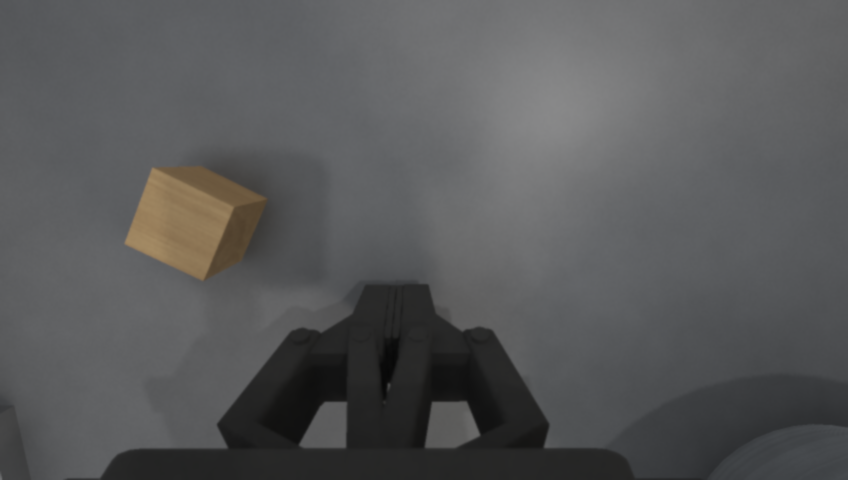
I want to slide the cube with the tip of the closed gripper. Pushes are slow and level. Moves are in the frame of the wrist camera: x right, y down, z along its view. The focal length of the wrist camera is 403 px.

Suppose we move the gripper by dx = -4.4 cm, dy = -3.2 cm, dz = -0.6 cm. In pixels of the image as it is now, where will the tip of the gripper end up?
(247, 203)

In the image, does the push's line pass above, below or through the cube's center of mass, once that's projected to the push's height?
Above it

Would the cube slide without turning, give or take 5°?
No
